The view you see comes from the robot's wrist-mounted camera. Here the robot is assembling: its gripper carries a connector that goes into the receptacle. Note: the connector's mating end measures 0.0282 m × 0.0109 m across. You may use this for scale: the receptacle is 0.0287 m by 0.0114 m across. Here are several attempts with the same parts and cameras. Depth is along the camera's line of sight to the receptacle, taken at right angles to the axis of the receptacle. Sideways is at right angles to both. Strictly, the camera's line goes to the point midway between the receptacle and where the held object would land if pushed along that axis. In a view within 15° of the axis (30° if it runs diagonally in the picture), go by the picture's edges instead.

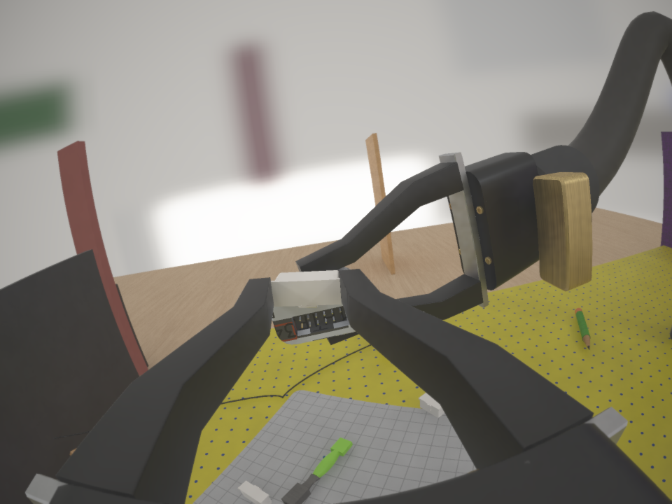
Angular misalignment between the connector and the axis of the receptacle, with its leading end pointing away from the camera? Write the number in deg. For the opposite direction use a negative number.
0.8

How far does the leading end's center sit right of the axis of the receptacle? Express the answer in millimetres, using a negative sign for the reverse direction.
-4

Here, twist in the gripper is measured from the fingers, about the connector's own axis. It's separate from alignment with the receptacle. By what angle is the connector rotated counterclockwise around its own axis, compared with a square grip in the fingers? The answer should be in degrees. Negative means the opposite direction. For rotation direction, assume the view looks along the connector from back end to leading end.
-0.1

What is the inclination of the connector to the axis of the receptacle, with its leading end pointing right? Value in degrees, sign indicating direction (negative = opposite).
7.2
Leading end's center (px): (309, 282)
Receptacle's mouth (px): (321, 321)
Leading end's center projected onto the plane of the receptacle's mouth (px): (309, 279)

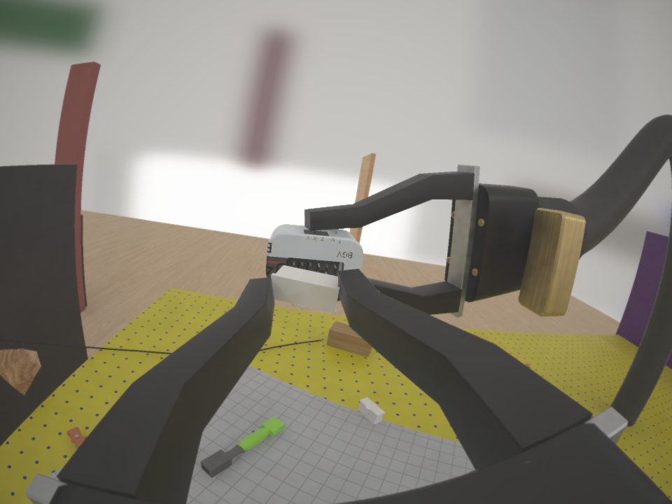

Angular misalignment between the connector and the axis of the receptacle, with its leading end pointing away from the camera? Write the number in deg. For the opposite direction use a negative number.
-0.5

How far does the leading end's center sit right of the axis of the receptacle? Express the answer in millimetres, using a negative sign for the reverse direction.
-3

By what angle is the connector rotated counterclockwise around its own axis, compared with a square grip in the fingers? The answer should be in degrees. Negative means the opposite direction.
-12.5

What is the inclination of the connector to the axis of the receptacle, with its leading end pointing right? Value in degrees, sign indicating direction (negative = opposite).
15.7
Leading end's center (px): (310, 281)
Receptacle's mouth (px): (314, 270)
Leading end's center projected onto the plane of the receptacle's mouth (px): (309, 274)

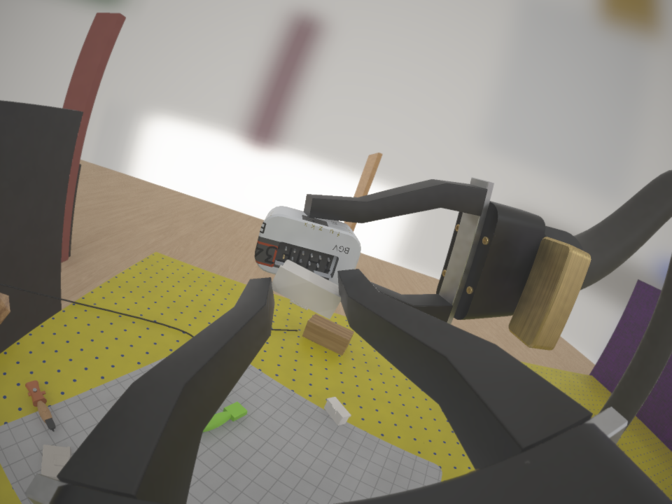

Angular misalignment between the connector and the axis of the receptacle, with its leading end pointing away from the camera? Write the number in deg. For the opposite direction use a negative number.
3.3

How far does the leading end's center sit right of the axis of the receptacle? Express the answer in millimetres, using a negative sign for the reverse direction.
0

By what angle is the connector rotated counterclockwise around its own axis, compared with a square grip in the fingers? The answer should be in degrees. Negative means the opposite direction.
-31.9

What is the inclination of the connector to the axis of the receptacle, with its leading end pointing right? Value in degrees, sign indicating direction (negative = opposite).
7.7
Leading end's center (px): (308, 282)
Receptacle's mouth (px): (306, 260)
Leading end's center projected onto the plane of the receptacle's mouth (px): (308, 280)

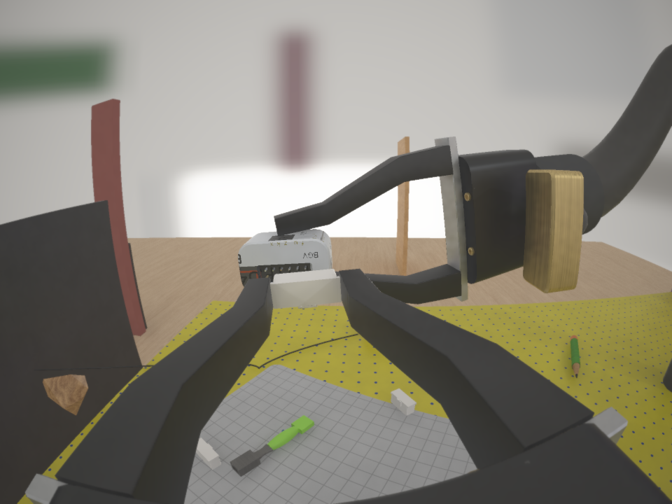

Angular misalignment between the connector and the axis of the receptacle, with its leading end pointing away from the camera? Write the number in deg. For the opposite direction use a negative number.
3.5

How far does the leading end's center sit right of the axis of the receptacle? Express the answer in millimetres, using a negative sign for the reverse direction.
11

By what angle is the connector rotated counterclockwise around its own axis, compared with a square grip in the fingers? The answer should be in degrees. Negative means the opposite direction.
0.0

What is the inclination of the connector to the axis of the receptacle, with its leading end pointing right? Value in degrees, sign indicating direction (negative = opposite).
-6.7
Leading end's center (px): (305, 282)
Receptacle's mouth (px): (284, 274)
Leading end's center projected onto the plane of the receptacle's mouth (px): (307, 273)

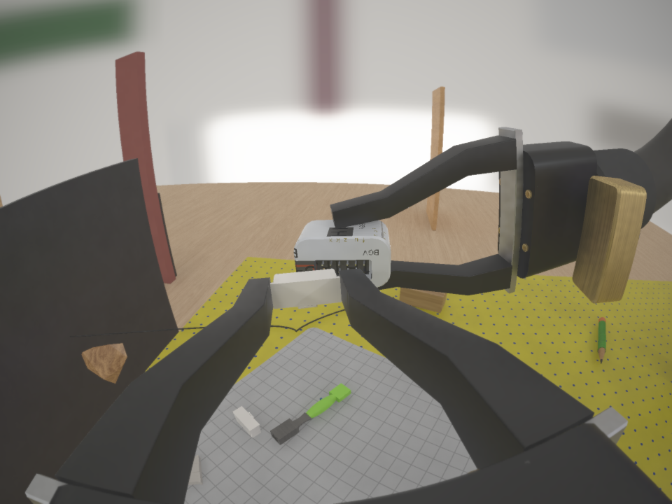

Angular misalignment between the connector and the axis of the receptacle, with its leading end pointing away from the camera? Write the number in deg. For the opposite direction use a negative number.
13.8

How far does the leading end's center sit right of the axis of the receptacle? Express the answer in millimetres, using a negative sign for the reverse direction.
-16

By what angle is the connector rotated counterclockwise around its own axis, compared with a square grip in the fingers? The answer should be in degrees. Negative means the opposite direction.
0.0

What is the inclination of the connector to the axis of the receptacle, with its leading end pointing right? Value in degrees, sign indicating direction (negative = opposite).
-9.9
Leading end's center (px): (305, 282)
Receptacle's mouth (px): (342, 270)
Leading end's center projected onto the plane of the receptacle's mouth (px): (310, 268)

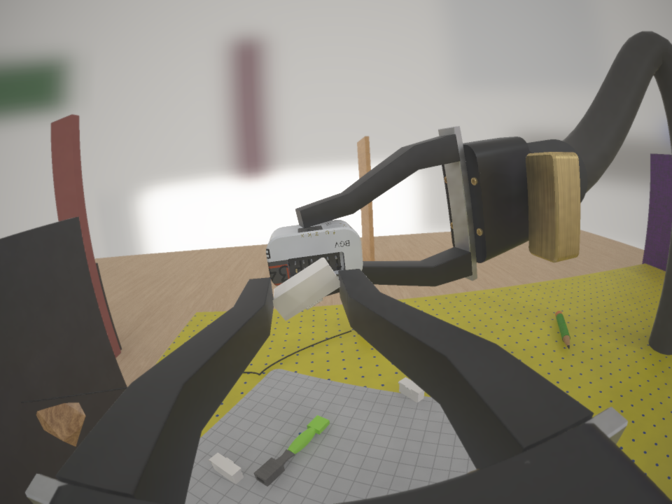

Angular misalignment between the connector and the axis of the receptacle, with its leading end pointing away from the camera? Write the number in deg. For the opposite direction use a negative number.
-1.3

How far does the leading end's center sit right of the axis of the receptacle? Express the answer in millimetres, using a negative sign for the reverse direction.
-7

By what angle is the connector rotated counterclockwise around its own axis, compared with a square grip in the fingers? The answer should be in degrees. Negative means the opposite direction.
28.5

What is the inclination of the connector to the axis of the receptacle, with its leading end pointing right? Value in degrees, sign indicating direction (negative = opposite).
-1.3
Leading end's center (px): (304, 281)
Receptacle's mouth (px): (316, 266)
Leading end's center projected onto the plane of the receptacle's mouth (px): (303, 273)

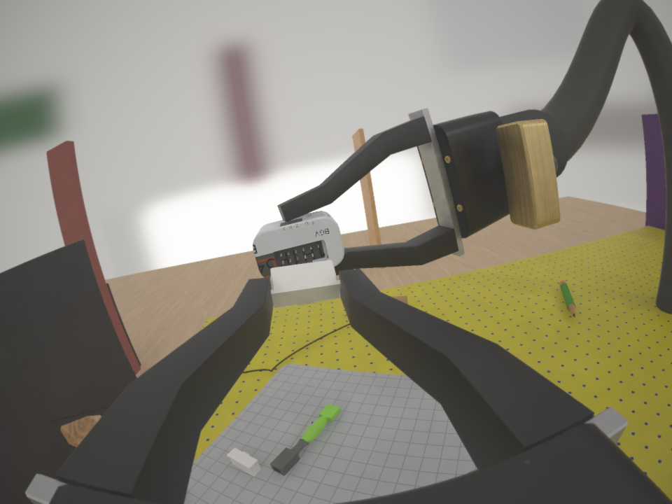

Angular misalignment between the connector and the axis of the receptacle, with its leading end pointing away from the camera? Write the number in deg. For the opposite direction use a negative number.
-34.5

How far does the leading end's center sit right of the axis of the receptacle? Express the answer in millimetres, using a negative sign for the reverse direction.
0

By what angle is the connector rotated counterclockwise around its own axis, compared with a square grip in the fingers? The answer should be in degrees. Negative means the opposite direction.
-1.3

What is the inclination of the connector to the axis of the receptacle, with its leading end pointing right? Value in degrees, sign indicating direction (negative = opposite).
-5.0
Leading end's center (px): (301, 270)
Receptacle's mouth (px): (300, 255)
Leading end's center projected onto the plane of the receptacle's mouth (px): (300, 255)

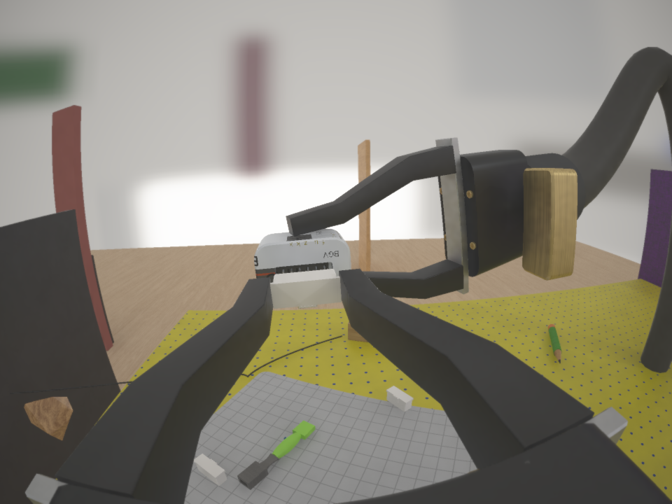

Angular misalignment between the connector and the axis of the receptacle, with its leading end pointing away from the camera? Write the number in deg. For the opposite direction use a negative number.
0.0

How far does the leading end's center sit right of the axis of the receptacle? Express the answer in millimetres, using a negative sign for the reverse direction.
0

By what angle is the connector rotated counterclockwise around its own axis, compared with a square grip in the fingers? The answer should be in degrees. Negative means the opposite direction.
0.0

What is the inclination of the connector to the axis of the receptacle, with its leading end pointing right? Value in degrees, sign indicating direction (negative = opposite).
0.0
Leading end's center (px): (305, 282)
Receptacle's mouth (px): (304, 275)
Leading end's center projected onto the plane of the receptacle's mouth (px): (304, 275)
